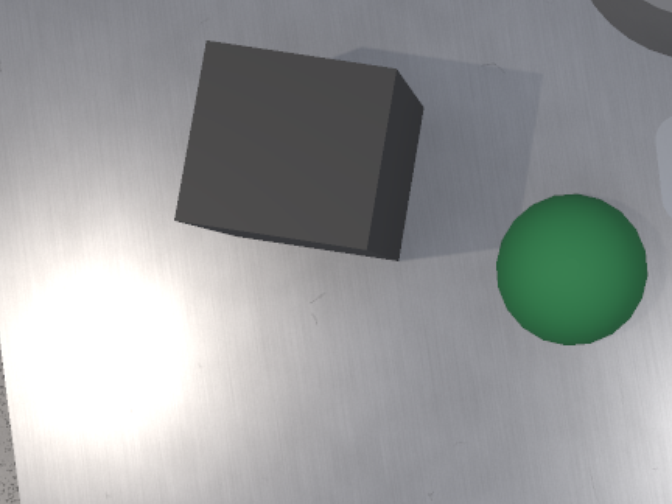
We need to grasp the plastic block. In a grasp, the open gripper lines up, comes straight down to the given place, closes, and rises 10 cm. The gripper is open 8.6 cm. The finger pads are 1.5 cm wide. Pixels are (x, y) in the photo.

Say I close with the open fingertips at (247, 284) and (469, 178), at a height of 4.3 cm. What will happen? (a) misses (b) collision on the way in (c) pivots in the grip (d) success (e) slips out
e
